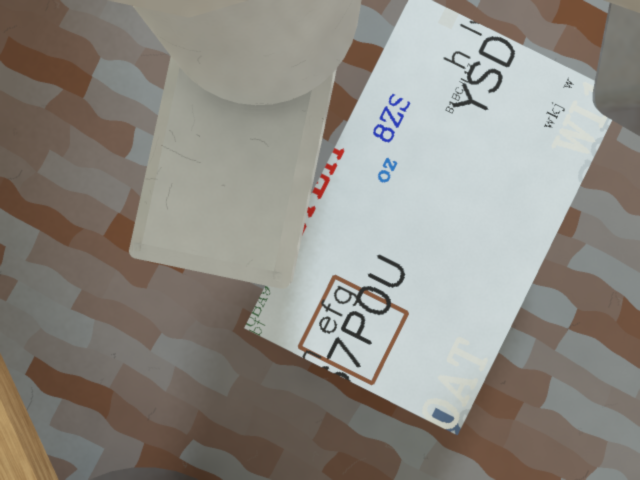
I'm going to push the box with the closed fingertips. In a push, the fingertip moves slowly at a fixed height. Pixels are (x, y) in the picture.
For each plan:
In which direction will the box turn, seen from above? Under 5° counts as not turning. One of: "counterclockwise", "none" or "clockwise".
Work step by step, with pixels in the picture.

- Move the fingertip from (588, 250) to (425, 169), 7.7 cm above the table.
Center of mass: (416, 217)
Looking along the push, its line passes 1.5 cm right of the center of mass.
Pushing on the right turns it counterclockwise.
Answer: counterclockwise
